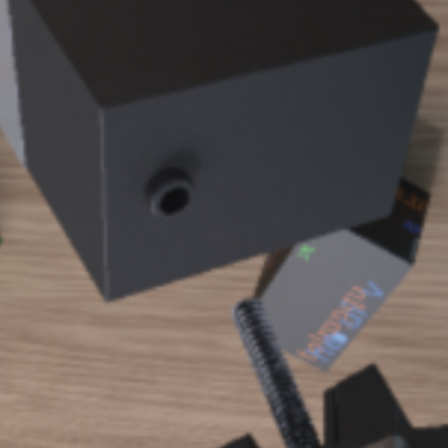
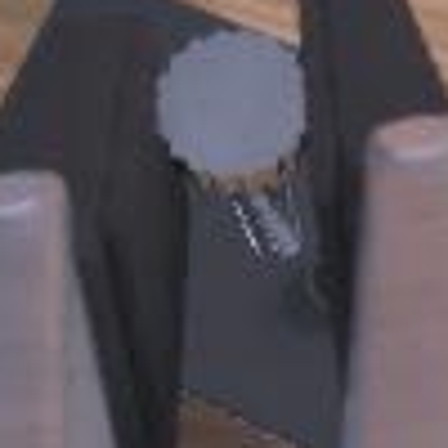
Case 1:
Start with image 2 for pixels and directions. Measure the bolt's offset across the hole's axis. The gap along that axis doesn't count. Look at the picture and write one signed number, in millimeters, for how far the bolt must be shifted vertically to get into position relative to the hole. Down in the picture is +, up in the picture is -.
-1.5 mm
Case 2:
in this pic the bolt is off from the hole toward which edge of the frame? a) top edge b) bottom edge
b
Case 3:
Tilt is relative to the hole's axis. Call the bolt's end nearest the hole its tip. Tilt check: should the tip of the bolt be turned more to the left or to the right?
right
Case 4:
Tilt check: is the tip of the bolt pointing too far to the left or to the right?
left
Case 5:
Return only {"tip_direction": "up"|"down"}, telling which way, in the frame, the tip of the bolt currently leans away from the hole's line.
{"tip_direction": "down"}
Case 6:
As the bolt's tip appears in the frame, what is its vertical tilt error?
Tip tilted down
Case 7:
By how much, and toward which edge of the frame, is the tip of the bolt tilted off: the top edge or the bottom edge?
1.9° toward the bottom edge
